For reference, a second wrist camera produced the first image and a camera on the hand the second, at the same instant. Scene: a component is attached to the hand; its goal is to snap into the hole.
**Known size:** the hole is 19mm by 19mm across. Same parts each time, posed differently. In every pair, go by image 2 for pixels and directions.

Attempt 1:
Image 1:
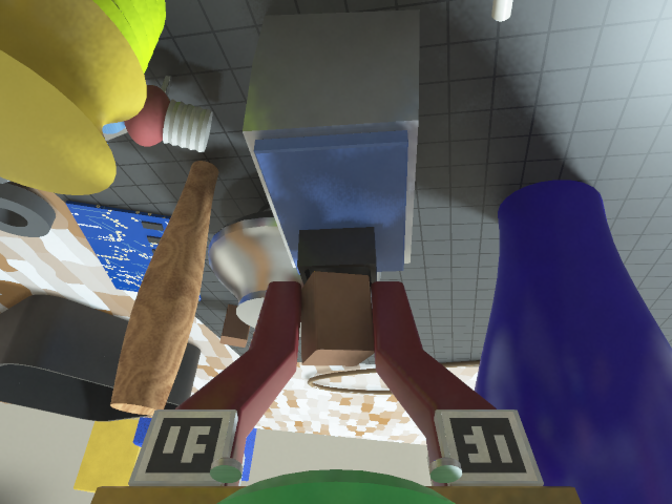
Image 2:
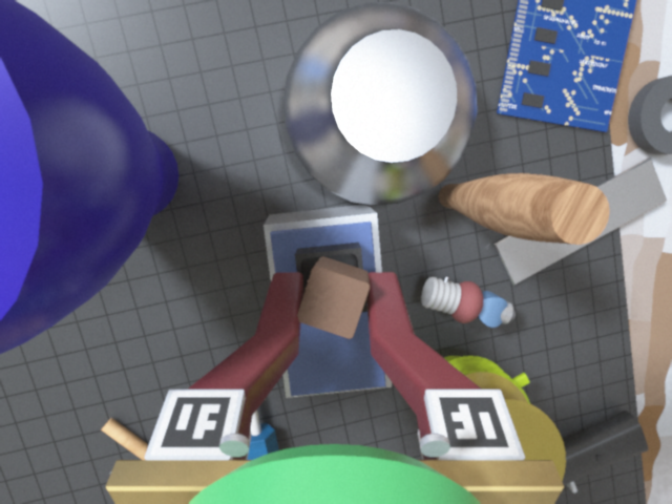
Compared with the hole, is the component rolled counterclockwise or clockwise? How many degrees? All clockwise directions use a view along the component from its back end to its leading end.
Clockwise, 23.7 degrees
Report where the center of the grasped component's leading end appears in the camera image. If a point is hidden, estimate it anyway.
(337, 287)
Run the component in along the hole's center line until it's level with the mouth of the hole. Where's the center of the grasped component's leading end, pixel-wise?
(337, 286)
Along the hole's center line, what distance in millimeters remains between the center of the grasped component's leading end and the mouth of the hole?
1.2 mm

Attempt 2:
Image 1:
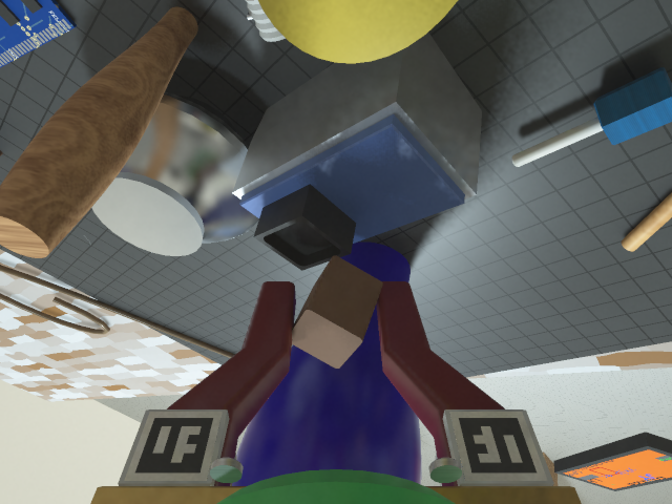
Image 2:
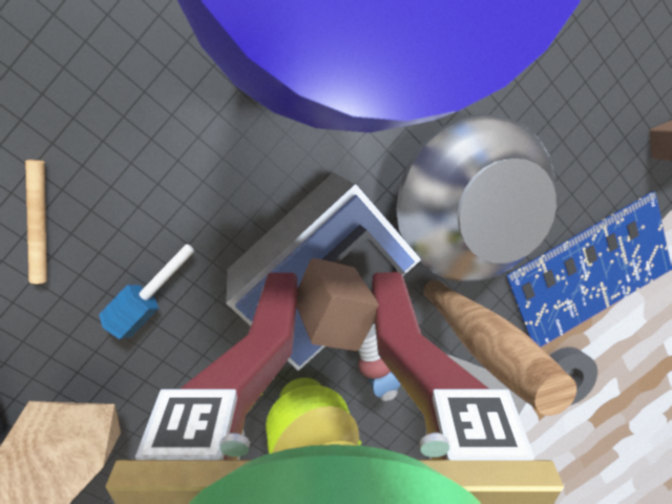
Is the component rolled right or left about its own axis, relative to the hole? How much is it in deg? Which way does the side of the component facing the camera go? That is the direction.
Left, 27.9 degrees
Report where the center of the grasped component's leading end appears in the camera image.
(324, 284)
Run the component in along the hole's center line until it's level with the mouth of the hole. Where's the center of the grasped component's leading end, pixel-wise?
(319, 274)
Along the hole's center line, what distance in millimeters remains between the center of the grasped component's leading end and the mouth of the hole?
11.9 mm

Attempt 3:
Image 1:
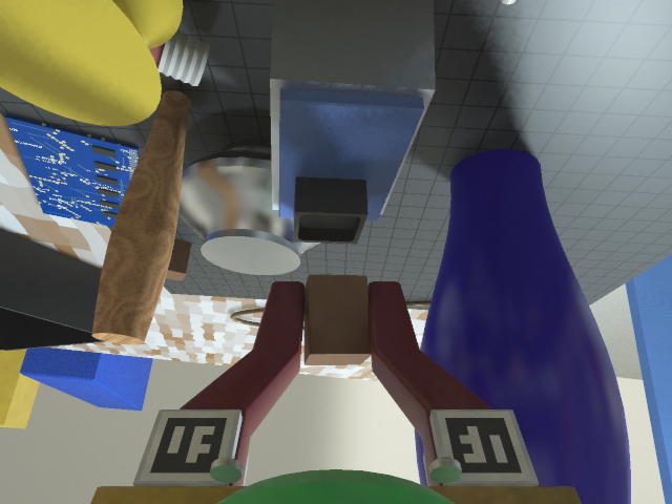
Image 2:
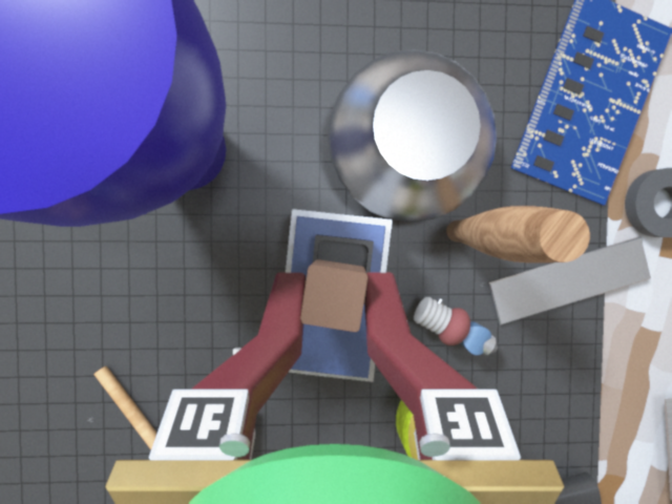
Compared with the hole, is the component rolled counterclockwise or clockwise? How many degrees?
Clockwise, 2.3 degrees
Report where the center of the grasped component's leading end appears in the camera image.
(336, 288)
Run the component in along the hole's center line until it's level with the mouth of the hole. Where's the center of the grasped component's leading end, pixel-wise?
(336, 280)
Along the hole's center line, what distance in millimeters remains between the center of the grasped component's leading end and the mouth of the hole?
20.9 mm

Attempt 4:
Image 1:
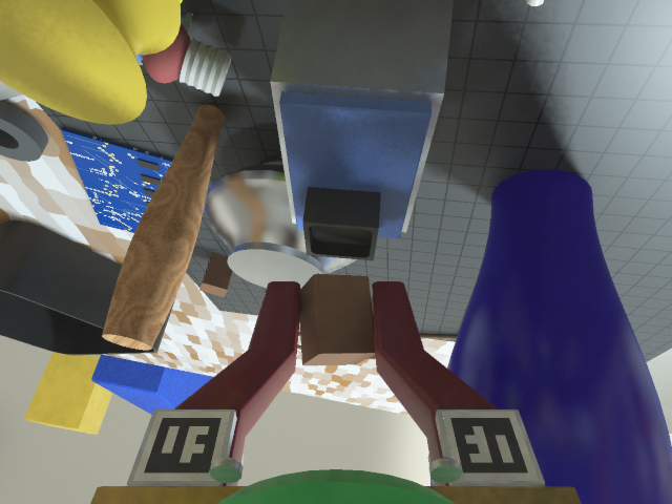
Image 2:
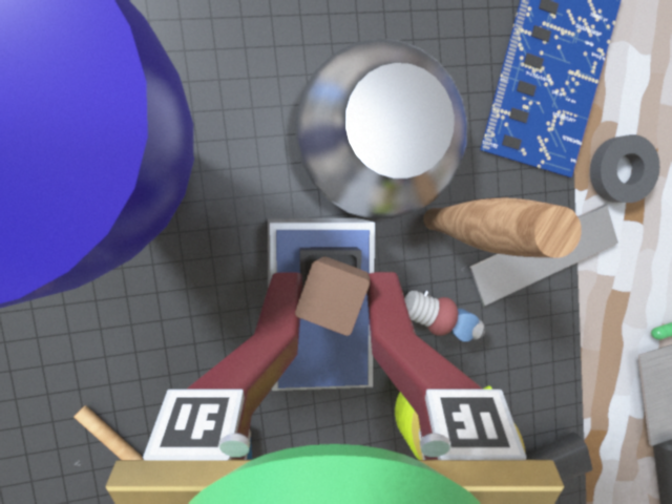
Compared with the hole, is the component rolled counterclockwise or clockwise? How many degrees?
Clockwise, 19.9 degrees
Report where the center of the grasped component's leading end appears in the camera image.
(337, 288)
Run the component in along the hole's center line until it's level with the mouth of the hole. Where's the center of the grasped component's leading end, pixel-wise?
(333, 280)
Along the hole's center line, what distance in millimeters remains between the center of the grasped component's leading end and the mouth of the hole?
14.3 mm
